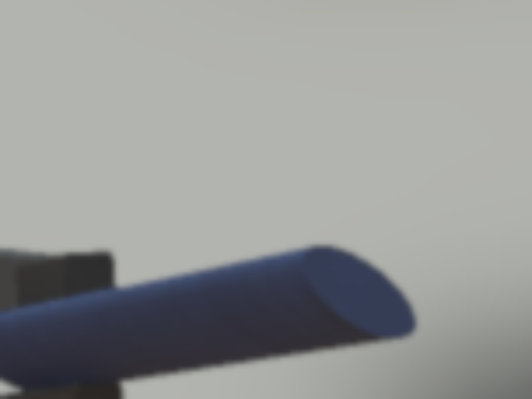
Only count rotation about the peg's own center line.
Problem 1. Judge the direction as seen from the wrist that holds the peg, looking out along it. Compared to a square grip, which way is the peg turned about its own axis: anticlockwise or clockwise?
anticlockwise
